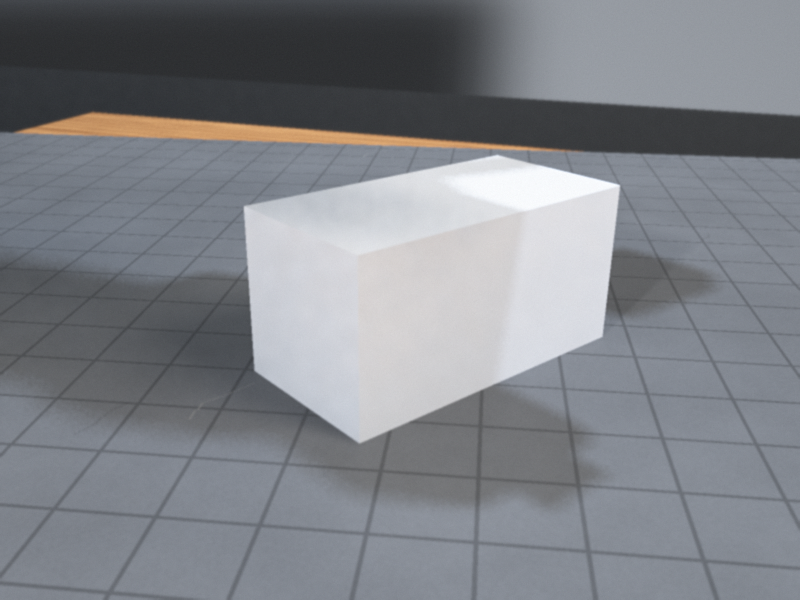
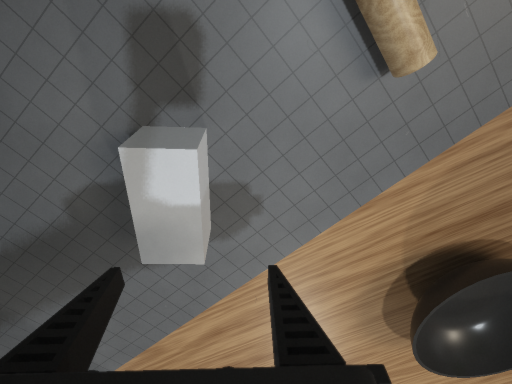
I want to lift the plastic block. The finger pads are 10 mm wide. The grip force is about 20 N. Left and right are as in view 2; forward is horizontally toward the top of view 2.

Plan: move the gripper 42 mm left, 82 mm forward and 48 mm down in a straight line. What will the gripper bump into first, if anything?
Nothing
